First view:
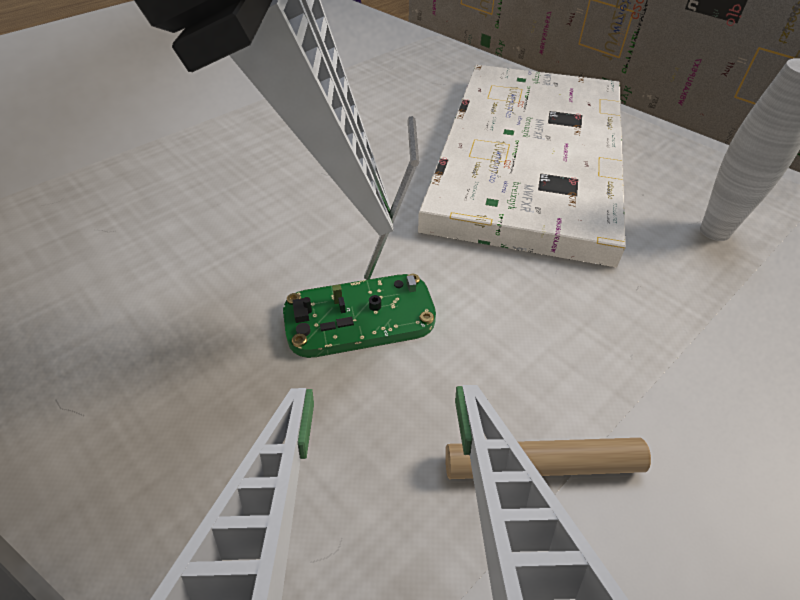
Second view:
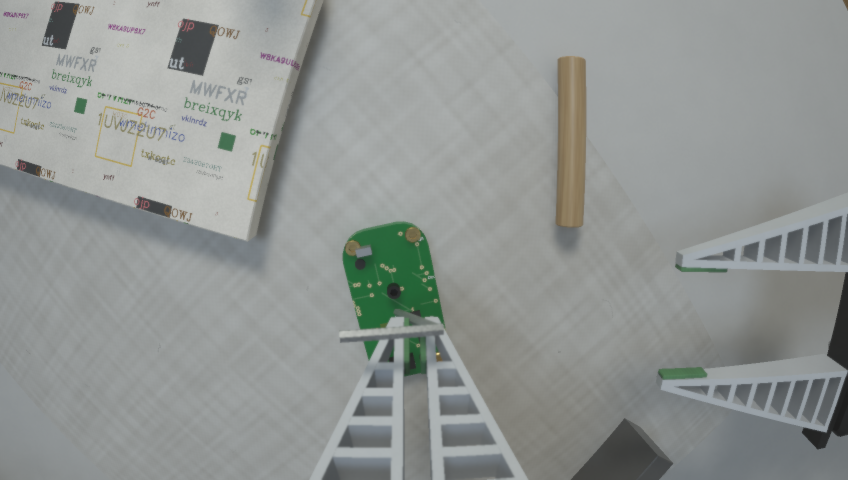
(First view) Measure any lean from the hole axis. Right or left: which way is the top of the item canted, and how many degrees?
Right, 16.3 degrees

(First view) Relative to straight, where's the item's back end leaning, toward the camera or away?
It's leaning toward the camera.

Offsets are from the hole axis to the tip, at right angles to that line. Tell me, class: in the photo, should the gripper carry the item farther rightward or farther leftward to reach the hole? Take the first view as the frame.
It should carry it farther rightward.

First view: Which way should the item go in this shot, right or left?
It should go right.
